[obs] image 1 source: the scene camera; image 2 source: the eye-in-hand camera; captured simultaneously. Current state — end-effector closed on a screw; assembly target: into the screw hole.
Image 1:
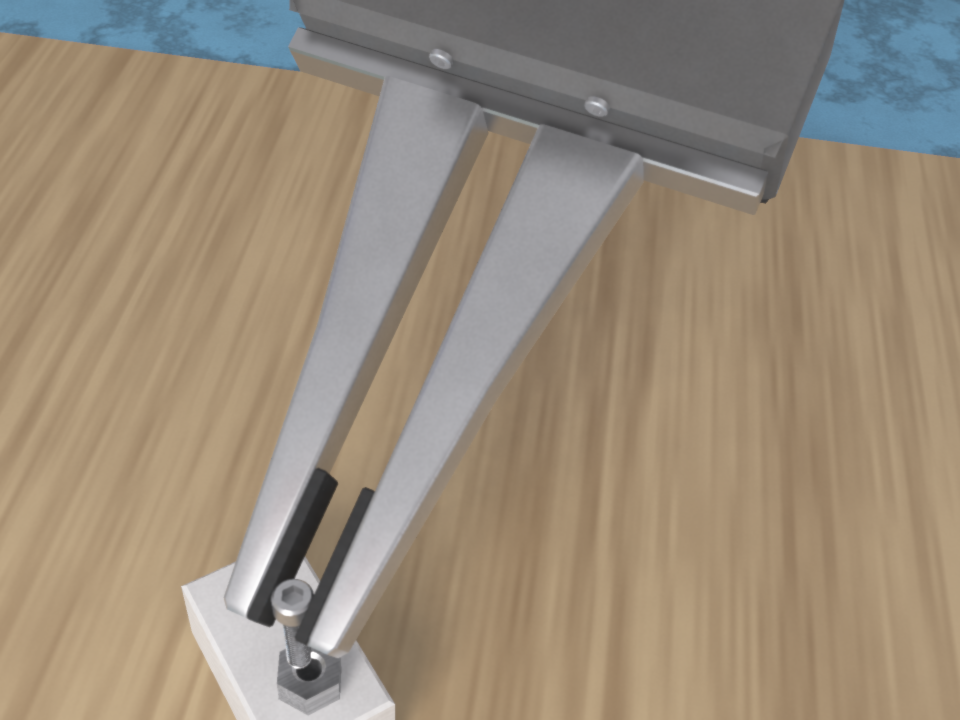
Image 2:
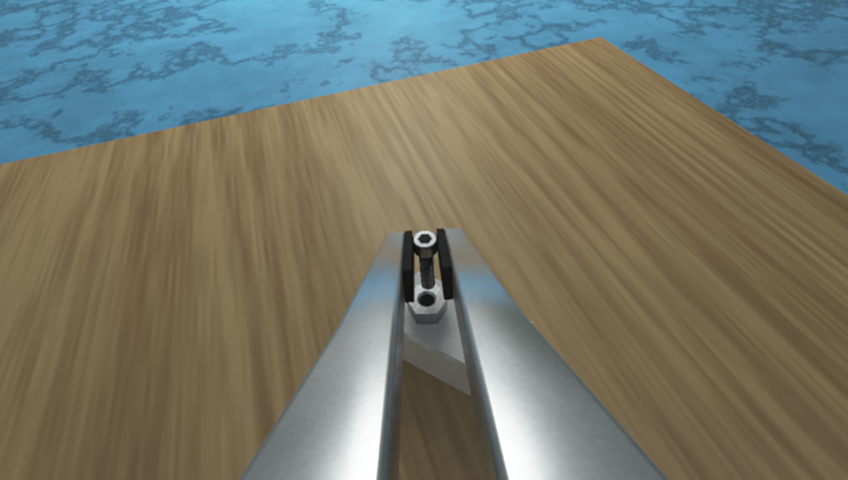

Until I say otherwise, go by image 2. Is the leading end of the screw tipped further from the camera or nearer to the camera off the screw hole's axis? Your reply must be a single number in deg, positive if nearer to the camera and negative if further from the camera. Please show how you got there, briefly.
Leading end at [428, 284]
20 mm back along its center line: [425, 245]
If it were straight, that would be at [425, 245]
The difference has a component of 0.0 px further from the camera
At about 2.42 px/mm, that's 0.0 / 2.42 = 0.0 mm
Its back end leans asin(0.0 / 20) = 0° that way
Final answer: 0
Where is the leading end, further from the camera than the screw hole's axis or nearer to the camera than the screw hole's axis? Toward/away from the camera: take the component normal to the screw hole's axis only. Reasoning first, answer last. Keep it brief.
Image 2: leading end at [428, 284], screw hole at [426, 298]
Image 1: leading end at [299, 657], screw hole at [308, 667]
Let g be the gap along the axis, d the offset away from image 2's camera, and s the offset to the right in image 2
s ≈ 0.8 mm
In image 2 it looks 4.9 mm out along the axis: 0.57 g + 0.82 d = 4.9
In image 1 it looks 2.1 mm out along the axis: 0.48 g - 0.72 d + 0.5 s = 2.1
Solving: g = 6.1 mm, d = 1.7 mm
Final answer: further
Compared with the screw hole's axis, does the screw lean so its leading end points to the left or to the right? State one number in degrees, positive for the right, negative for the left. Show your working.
Leading end at [428, 284]
20 mm back along its center line: [425, 245]
If it were straight, that would be at [425, 245]
The difference has a component of 0.0 px to the right
At about 3.25 px/mm, that's 0.0 / 3.25 = 0.0 mm
Its back end leans asin(0.0 / 20) = 0° that way
Final answer: 0
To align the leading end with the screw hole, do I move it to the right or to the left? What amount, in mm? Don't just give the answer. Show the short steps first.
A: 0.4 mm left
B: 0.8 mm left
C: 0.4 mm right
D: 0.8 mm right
Leading end at [428, 284], screw hole at [426, 298]
Gap along the axis ≈ 6.0 mm
Pushed straight in, it lands at [428, 294]
Its miss has a component of 2.4 px to the right
Scale that way ≈ 2.85 px/mm
Offset = 2.4 / 2.85 = 0.8 mm
Final answer: B
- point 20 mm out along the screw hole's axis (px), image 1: [303, 615]
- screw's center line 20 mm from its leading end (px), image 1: [293, 603]
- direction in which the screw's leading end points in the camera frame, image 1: [-0.06, 0.68, 0.73]
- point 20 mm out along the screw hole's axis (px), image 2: [423, 262]
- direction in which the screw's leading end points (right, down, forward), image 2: [0.05, 0.68, 0.74]
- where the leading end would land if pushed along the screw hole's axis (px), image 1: [301, 672]
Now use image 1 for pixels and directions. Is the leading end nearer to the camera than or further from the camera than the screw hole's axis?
nearer
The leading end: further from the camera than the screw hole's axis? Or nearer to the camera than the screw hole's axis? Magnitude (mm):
nearer, 0.9 mm
